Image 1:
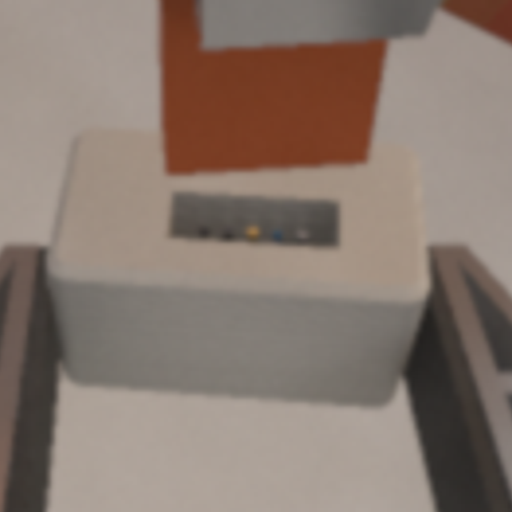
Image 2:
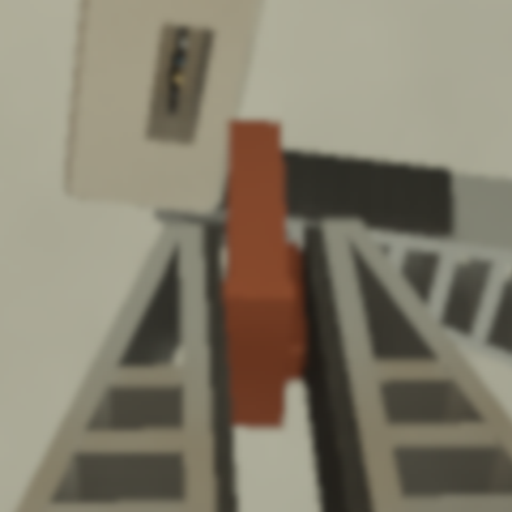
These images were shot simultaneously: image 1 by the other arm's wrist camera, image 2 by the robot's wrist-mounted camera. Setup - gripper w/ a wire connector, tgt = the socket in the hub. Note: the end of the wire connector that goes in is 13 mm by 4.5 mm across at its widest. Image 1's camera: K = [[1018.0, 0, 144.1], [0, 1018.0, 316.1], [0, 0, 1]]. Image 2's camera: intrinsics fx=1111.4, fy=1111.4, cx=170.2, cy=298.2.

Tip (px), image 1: (262, 150)
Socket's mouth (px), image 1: (254, 219)
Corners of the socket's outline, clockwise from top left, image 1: (172, 190), (340, 200), (340, 249), (166, 238)
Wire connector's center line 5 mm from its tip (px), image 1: (266, 88)
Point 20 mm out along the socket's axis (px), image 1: (272, 8)
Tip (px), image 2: (252, 177)
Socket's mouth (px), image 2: (178, 87)
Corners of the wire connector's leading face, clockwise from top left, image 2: (229, 118), (280, 118), (273, 232), (226, 231)
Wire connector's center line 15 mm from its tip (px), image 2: (254, 289)
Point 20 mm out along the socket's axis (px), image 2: (181, 212)
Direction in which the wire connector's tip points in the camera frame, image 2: [0.04, -0.69, 0.72]
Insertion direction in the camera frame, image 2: [-0.01, -0.68, 0.73]
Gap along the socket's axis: 13.8 mm
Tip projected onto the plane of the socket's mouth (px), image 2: (243, 95)
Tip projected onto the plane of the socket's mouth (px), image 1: (250, 283)

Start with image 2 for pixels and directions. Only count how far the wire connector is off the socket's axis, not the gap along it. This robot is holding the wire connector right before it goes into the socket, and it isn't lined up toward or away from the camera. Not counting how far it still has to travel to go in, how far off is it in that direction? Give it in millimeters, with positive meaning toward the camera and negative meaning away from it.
-1.5 mm

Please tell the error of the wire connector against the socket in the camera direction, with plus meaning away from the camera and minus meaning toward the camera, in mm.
+1.5 mm

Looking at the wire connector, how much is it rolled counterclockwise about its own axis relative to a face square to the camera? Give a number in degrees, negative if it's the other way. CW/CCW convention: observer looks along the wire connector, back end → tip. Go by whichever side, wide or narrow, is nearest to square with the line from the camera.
-3

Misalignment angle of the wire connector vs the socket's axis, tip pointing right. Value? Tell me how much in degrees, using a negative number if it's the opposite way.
3

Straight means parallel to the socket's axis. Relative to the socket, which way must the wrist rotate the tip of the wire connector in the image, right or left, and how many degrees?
Left, 3 degrees

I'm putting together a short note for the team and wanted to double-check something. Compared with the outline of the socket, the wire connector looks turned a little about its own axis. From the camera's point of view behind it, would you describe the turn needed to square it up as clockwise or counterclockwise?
Clockwise

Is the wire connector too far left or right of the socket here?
right

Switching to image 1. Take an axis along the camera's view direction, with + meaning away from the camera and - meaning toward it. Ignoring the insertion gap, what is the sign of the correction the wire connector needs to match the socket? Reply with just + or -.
+

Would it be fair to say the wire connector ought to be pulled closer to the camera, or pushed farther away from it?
pushed
